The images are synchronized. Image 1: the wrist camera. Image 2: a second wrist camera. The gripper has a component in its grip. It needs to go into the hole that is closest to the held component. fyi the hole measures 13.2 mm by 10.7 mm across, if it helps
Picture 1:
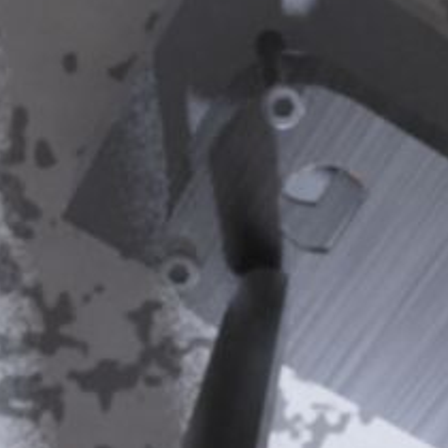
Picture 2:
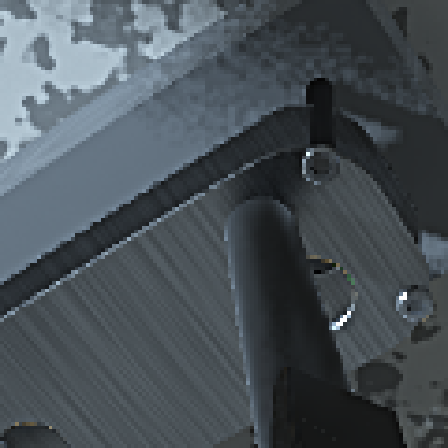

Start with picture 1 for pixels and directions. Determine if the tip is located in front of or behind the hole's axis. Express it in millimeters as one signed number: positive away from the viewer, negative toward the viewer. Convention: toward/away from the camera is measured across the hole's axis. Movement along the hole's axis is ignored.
11.4

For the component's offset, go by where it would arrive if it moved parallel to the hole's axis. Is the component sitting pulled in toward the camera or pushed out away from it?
Pushed out away from the camera, 11.4 mm.

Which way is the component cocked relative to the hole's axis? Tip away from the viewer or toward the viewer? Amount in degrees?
Away, 5°

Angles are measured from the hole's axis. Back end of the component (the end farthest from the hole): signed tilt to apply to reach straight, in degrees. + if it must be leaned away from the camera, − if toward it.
5°

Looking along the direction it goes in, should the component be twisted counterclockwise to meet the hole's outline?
No.

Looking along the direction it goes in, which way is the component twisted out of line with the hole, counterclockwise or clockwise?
It's twisted 31° counterclockwise out of line.

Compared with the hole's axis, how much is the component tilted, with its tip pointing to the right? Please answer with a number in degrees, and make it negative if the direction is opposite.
6
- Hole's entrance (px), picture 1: (323, 209)
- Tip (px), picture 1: (266, 305)
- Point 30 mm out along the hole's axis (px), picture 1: (343, 286)
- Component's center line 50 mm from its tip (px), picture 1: (234, 444)
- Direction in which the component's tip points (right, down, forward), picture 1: [0.13, -0.42, 0.90]
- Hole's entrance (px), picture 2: (313, 296)
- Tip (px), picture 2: (261, 232)
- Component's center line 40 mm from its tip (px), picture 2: (285, 334)
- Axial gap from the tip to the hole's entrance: 4.6 mm
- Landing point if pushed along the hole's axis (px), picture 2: (262, 221)
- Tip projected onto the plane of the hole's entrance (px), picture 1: (265, 293)

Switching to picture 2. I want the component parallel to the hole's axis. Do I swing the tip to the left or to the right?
Right

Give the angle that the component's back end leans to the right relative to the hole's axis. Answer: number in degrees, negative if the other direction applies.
7
